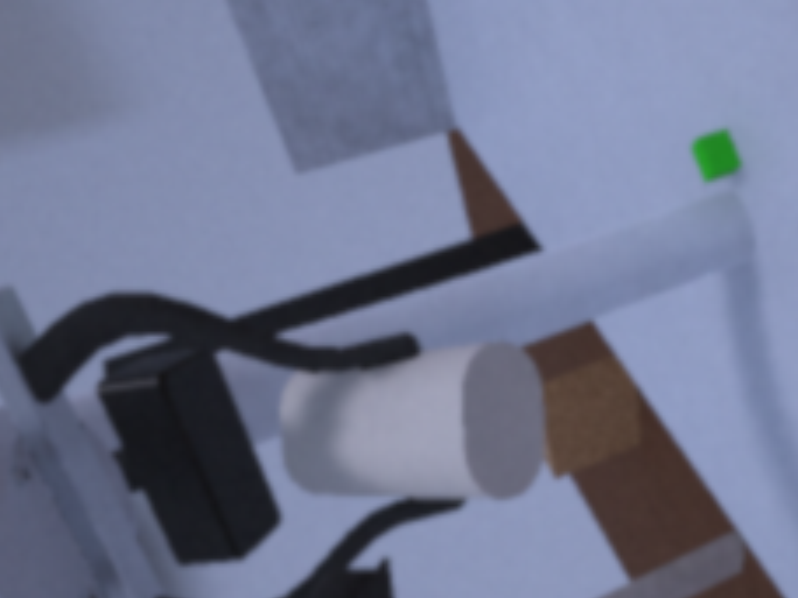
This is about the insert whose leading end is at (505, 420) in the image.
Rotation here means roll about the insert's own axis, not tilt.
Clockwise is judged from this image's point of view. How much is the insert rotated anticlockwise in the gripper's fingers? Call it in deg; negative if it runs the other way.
-24
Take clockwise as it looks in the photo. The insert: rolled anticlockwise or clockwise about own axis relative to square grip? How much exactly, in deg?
24 deg clockwise
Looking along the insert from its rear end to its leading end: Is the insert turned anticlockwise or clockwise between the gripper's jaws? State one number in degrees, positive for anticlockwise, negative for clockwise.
24
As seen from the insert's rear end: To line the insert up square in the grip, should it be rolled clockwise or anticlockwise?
clockwise
